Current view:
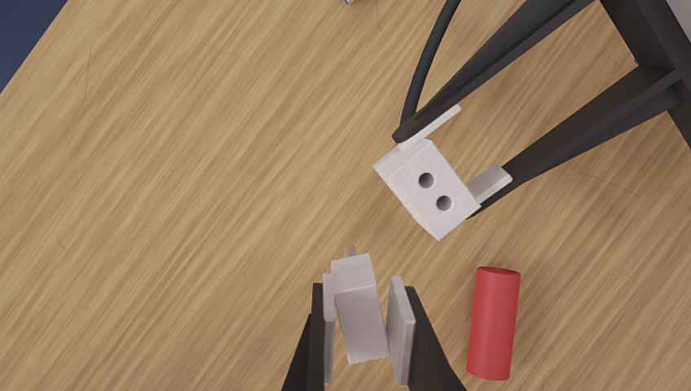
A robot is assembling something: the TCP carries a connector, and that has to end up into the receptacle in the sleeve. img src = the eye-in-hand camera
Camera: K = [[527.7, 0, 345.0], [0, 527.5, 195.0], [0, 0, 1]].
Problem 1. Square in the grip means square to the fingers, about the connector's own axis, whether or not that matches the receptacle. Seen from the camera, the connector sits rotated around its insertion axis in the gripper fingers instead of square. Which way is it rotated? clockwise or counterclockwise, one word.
counterclockwise
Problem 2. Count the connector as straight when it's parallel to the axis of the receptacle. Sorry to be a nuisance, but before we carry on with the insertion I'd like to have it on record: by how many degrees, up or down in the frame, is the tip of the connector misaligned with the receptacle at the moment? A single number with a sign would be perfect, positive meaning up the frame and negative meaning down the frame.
+5°
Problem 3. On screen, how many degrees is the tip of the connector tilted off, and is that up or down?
5°, up
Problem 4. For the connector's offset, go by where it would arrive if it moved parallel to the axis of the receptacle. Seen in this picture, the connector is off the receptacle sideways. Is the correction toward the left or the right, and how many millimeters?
Toward the right, 22.2 mm
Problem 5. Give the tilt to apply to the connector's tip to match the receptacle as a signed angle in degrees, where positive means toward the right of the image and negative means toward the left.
-5°
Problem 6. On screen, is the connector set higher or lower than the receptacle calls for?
lower
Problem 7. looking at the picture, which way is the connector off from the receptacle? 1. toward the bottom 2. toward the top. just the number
1
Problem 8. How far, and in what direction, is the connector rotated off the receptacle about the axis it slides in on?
26 degrees clockwise
